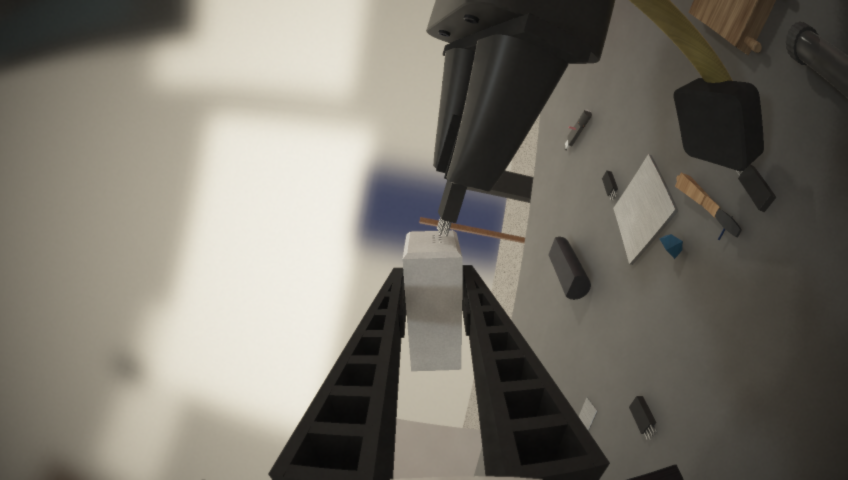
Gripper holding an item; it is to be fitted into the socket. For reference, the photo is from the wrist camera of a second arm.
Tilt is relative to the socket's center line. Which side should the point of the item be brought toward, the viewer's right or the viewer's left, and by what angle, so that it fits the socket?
The viewer's right, 18°
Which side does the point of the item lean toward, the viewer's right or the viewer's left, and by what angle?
The viewer's left, 18°
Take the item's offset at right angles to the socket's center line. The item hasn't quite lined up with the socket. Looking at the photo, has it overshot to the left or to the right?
It has overshot to the right.
